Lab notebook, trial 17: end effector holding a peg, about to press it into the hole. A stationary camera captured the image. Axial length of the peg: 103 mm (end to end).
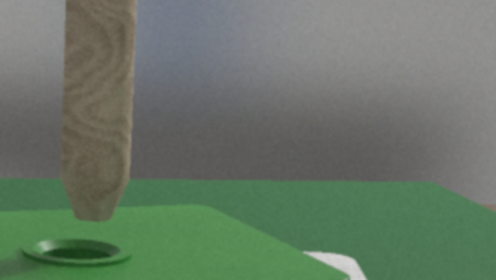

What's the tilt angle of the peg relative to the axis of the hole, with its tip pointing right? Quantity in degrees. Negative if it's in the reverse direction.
0
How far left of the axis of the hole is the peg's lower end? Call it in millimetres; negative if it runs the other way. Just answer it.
-4.0
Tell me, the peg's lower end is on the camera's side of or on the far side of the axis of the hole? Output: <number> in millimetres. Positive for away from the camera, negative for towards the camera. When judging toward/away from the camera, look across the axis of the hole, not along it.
-0.9
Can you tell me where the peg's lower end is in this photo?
[93, 217]
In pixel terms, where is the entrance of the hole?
[76, 248]
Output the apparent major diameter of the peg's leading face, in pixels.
36 px
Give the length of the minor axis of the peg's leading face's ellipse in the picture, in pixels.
8 px
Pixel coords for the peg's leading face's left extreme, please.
[75, 217]
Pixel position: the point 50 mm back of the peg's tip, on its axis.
[100, 24]
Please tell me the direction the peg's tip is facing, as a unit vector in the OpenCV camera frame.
[-0.02, 0.97, 0.23]
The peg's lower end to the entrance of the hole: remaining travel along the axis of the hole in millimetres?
8.8 mm
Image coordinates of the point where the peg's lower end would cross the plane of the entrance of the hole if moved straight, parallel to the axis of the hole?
[92, 250]
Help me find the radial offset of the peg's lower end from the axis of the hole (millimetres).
4.1 mm
